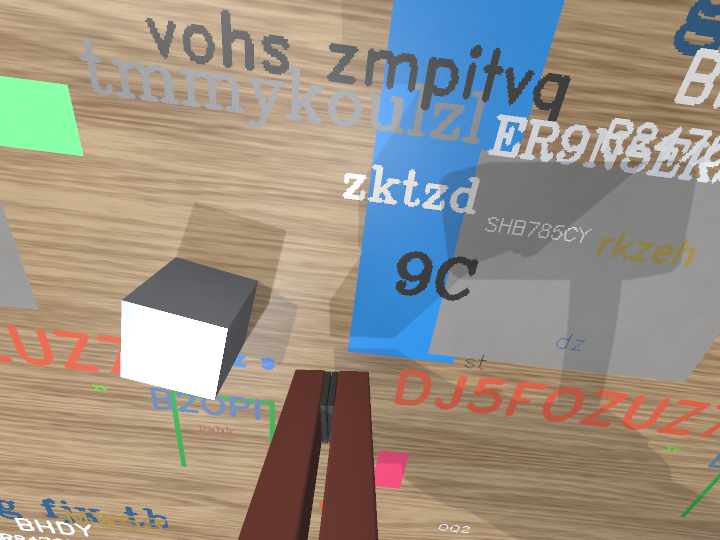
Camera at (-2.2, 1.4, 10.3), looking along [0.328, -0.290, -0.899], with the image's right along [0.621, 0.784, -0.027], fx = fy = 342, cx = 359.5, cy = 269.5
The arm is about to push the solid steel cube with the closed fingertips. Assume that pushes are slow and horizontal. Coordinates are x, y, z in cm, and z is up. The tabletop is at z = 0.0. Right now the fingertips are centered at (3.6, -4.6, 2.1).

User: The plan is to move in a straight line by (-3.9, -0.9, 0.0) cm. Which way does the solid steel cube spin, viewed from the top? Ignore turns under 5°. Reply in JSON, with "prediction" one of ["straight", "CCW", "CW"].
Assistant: {"prediction": "CCW"}
